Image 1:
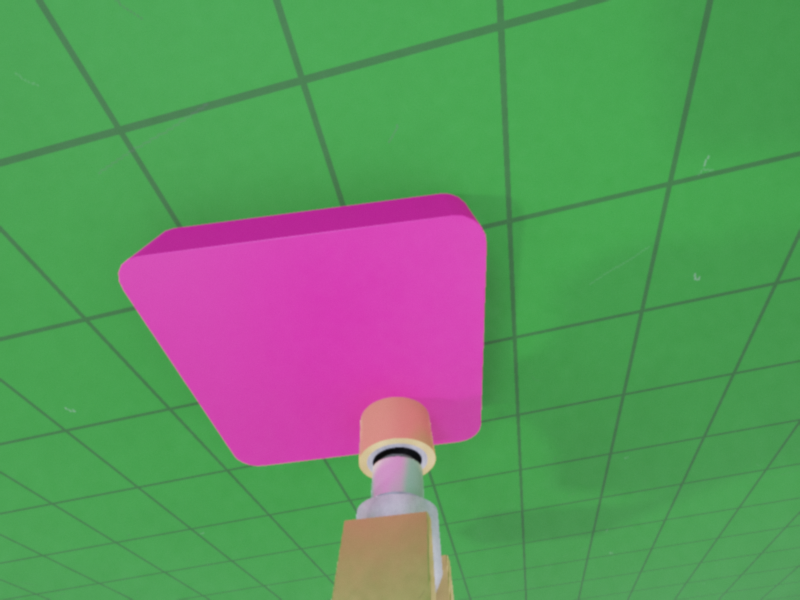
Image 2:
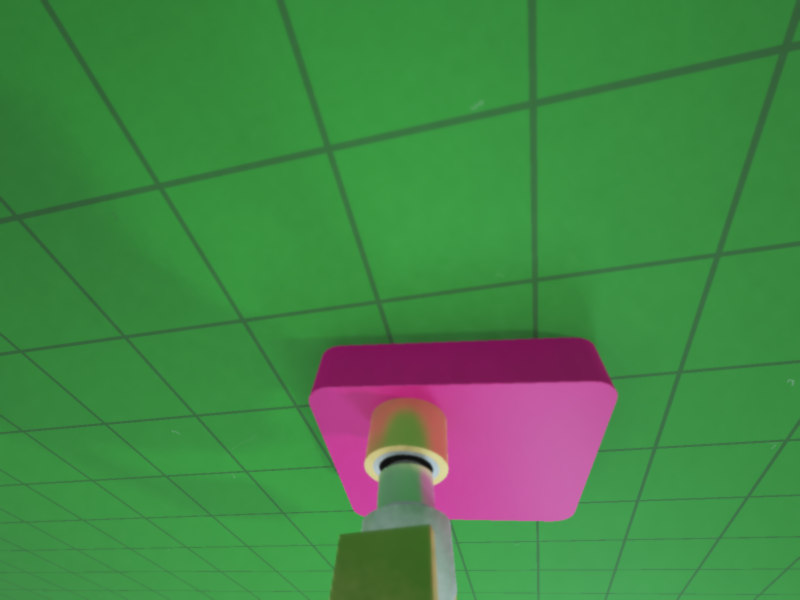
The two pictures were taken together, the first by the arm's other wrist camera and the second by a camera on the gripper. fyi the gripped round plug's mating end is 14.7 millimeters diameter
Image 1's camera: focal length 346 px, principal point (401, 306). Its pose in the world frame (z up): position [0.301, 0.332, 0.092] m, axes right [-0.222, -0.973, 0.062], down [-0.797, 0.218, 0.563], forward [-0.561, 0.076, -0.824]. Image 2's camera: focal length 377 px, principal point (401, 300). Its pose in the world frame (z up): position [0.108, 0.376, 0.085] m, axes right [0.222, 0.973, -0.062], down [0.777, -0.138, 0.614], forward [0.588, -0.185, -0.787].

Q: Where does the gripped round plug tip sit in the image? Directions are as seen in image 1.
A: (397, 463)

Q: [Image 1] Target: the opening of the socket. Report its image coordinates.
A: (397, 461)

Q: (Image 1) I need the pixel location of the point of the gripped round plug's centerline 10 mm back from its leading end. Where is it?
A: (397, 497)

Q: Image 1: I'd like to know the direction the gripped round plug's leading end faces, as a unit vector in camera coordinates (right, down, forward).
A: [0.00, -0.59, 0.81]

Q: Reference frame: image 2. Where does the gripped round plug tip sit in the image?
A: (405, 470)

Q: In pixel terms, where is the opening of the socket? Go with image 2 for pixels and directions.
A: (406, 468)

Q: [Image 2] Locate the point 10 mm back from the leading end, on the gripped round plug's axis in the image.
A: (406, 508)

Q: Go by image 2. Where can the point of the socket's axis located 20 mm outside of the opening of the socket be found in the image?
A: (401, 551)

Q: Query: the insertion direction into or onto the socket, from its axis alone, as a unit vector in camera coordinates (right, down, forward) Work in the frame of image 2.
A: [0.06, -0.61, 0.79]

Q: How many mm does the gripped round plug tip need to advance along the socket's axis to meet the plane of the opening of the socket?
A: 0.5 mm

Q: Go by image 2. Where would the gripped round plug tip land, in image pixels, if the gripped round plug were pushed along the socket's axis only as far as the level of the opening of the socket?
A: (405, 468)

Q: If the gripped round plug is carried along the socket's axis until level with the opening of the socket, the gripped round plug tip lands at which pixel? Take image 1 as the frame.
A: (397, 461)

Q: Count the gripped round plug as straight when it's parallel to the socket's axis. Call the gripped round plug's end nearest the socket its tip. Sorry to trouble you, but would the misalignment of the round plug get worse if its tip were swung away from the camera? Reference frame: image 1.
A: No

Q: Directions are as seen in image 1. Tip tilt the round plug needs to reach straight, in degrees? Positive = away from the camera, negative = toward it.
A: +2°

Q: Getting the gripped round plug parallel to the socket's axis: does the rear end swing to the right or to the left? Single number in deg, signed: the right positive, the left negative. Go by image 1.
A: 4

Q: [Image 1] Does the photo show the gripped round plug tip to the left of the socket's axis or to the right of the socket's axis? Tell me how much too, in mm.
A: 0.1 mm right
